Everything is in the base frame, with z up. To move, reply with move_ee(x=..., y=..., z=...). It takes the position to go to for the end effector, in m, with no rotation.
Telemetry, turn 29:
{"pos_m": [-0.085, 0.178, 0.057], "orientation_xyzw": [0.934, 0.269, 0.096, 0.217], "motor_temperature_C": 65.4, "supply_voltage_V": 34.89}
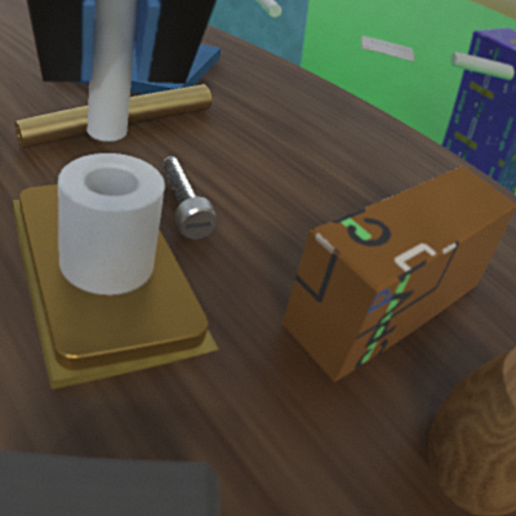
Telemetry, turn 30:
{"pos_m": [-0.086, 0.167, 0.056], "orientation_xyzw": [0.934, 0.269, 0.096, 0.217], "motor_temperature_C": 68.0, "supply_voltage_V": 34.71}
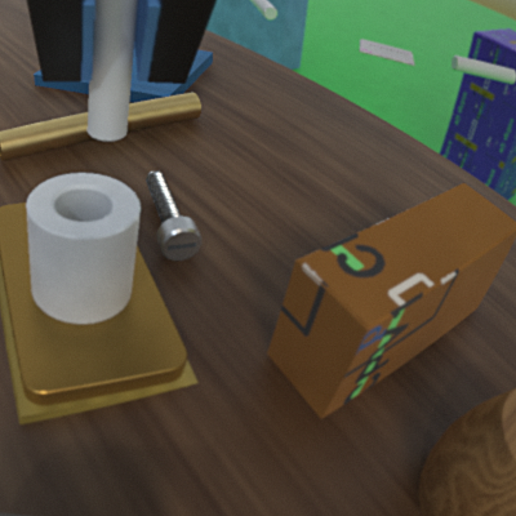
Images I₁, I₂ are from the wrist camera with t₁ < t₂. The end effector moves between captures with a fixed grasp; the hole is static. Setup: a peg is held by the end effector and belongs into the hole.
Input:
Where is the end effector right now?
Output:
[-0.086, 0.167, 0.056]
